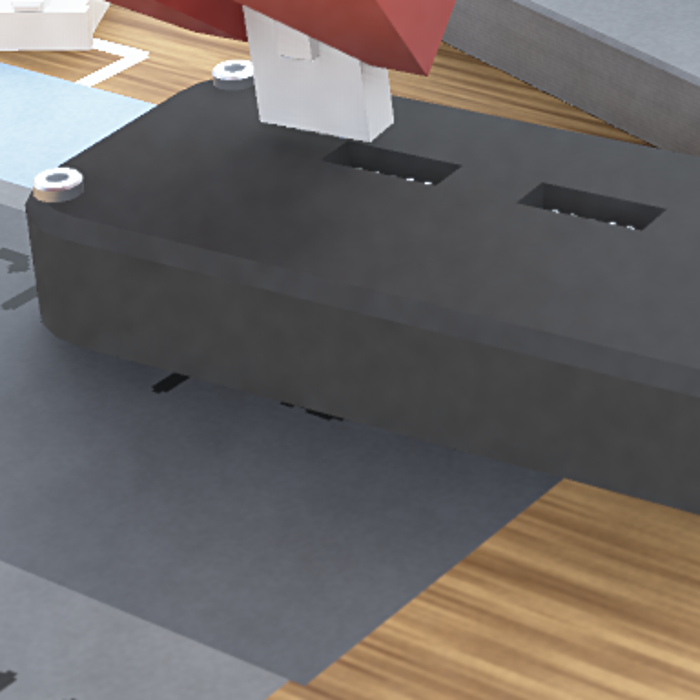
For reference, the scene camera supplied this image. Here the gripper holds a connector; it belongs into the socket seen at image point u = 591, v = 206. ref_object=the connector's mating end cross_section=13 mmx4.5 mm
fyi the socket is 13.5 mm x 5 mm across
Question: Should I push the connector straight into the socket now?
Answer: Not yet. Swing the connector's rear end 3° right and 3° away from the camera, pivoting on its leading end. Shift the connector 2.50 cm right and 1.78 cm towards the camera. Then push it straight in.
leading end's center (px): (327, 124)
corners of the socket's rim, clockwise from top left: (515, 203), (542, 182), (667, 209), (642, 230)
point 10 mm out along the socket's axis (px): (587, 108)
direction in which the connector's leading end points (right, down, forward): [0.09, 0.86, 0.51]
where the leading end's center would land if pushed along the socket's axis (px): (328, 142)
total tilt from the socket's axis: 4°
